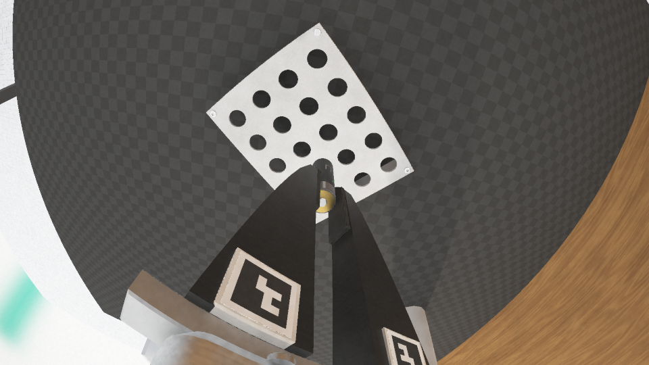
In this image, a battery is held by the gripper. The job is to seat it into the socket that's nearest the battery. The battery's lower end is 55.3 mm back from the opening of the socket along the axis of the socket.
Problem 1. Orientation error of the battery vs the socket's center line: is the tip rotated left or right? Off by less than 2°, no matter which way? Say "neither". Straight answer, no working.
neither
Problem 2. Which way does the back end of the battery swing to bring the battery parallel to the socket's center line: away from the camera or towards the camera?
away
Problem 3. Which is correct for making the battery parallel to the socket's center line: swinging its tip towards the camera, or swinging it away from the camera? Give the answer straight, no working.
towards
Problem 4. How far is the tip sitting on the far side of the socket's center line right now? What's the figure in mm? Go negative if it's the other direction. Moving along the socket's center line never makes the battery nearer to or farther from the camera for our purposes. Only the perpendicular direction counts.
4.3
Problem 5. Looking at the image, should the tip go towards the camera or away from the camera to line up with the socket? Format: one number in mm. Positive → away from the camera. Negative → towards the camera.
-4.3
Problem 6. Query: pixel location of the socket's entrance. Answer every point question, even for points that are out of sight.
(328,132)
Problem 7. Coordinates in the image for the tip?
(322,168)
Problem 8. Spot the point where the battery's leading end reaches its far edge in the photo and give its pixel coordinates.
(322,177)
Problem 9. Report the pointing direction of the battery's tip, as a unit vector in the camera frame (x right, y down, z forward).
[0.00, -0.39, 0.92]
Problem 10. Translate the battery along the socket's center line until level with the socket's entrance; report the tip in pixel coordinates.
(324,137)
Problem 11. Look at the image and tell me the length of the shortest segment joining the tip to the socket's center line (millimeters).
5.6 mm
